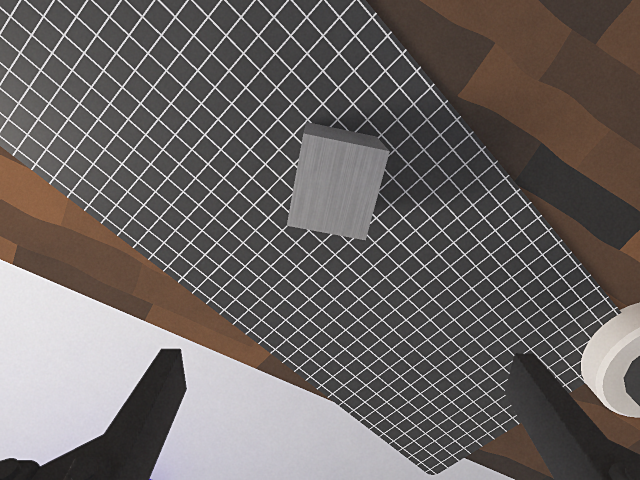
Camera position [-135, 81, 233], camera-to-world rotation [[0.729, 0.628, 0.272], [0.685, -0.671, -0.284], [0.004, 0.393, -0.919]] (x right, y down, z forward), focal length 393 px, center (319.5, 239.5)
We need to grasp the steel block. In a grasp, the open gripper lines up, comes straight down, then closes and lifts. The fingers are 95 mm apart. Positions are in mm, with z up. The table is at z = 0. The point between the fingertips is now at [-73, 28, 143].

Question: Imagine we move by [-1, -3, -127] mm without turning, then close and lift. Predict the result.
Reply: It slips out as the fingers close.

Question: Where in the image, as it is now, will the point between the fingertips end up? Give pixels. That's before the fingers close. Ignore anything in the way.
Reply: [328, 222]

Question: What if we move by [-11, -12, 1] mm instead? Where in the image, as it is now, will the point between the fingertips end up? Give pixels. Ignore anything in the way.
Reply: [292, 375]

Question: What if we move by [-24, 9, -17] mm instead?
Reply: [309, 274]
